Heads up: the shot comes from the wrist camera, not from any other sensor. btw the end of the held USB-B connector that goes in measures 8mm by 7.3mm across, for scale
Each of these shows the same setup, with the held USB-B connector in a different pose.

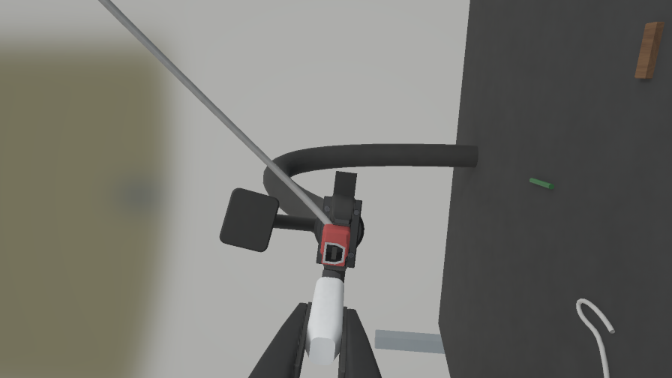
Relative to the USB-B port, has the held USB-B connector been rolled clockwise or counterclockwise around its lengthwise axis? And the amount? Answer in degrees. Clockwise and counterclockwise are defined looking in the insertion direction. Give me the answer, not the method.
0°
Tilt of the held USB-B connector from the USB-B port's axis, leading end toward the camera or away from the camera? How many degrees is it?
0°
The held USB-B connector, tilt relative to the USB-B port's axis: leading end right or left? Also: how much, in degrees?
0°
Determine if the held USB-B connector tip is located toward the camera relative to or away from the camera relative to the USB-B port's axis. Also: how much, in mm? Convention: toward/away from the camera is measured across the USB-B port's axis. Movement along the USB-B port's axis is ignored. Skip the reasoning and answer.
0.0 mm
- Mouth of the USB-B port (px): (334, 253)

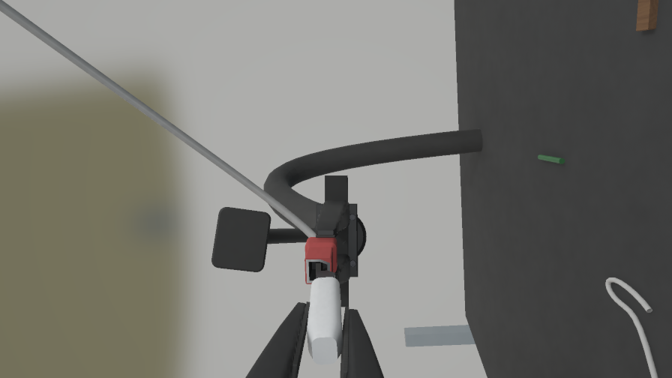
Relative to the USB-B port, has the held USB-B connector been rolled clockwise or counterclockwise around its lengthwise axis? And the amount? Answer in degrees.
Counterclockwise, 2°
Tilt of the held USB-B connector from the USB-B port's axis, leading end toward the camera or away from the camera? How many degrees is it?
Away, 1°
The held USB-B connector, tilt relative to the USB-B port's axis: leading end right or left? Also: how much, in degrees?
Left, 3°
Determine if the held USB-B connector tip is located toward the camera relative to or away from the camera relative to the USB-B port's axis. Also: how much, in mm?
Away, 1.1 mm
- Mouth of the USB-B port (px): (318, 271)
